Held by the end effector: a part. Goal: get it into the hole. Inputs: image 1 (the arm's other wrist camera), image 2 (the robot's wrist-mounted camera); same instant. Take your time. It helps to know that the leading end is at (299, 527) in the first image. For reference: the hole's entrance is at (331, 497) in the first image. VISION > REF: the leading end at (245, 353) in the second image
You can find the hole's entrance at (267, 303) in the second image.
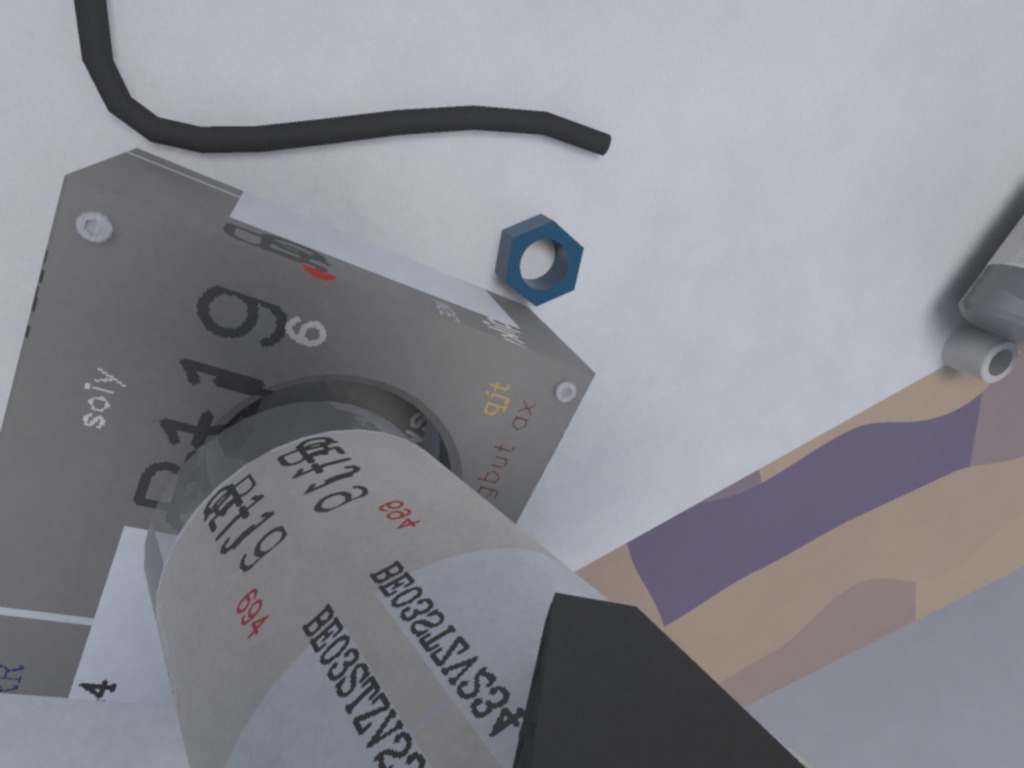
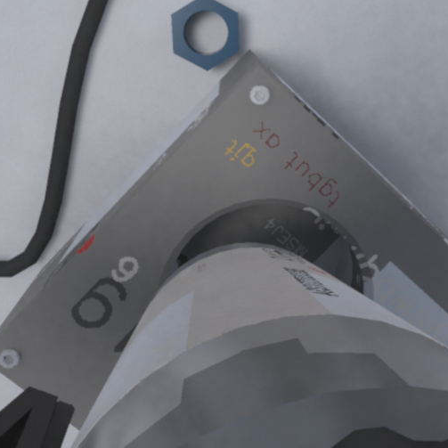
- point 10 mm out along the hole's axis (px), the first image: (334, 527)
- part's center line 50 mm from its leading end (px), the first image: (433, 730)
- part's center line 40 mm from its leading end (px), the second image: (263, 423)
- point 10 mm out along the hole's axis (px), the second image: (270, 325)
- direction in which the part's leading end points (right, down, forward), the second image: [-0.13, 0.16, 0.98]
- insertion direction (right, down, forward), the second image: [-0.10, -0.16, 0.98]
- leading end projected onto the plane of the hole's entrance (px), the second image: (243, 319)
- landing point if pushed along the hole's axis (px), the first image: (299, 483)
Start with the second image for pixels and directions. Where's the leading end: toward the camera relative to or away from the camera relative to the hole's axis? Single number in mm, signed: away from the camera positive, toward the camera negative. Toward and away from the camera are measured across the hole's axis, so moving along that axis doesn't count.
+3.5
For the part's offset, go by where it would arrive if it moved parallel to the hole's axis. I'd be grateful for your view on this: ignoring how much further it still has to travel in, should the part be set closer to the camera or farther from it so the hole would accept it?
closer
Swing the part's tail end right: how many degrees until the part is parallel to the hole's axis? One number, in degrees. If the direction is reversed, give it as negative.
-4
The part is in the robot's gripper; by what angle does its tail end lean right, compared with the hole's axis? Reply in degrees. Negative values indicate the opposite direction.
+4
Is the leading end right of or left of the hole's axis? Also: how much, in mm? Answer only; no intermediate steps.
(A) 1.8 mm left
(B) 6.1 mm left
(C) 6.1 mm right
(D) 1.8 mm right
B
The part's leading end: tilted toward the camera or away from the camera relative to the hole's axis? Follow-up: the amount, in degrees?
away, 18 degrees
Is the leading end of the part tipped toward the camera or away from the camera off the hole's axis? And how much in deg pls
away, 18 degrees
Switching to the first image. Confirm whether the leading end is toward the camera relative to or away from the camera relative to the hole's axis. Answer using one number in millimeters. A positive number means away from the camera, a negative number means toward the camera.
-3.7
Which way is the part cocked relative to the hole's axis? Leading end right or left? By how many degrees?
left, 18 degrees
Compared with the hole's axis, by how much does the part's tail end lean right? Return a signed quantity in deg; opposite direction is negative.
+18
